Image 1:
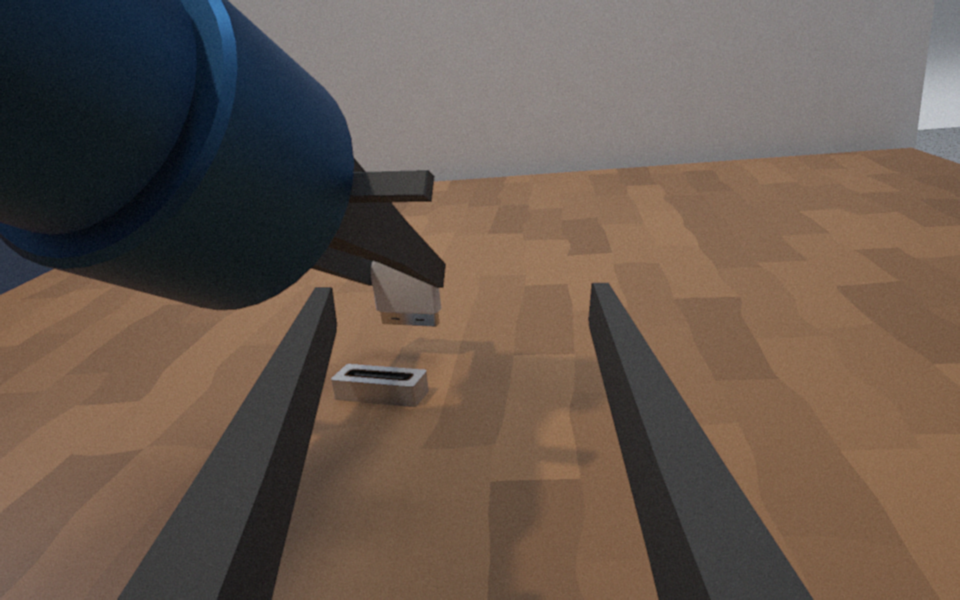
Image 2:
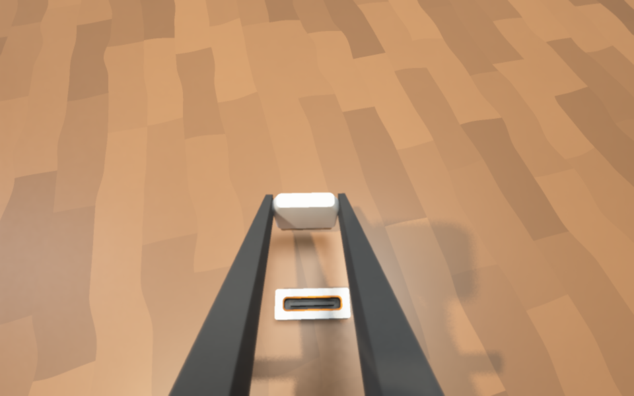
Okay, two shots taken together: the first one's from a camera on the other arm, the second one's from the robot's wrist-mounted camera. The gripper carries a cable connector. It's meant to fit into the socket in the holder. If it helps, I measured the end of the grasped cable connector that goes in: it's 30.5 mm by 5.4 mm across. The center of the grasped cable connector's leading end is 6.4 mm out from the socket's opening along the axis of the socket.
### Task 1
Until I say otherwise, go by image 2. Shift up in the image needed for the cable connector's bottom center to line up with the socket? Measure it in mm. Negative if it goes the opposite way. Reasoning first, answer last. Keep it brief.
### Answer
Bottom at (306, 225), socket at (312, 303)
Gap along the axis ≈ 6.4 mm
Pushed straight in, it lands at (306, 229)
Its miss has a component of 73.4 px up in the image
Scale that way ≈ 1.7 px/mm
Offset = 73.4 / 1.7 = 43.2 mm
Answer: -43.2
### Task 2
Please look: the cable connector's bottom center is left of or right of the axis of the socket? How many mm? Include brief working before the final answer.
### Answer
Bottom at (306, 225), socket at (312, 303)
Gap along the axis ≈ 6.4 mm
Pushed straight in, it lands at (306, 229)
Its miss has a component of 6.4 px left
Scale that way ≈ 1.72 px/mm
Offset = 6.4 / 1.72 = 3.7 mm
Answer: Left, 3.7 mm
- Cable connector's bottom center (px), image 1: (410, 323)
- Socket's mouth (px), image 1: (378, 374)
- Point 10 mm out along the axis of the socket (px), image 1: (375, 354)
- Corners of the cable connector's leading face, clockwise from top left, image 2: (280, 222), (331, 221), (332, 229), (280, 230)
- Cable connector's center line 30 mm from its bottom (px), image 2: (305, 204)
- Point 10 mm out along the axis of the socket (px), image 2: (312, 300)
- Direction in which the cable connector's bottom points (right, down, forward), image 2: [-0.01, 0.44, 0.90]
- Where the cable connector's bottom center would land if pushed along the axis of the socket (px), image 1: (412, 335)
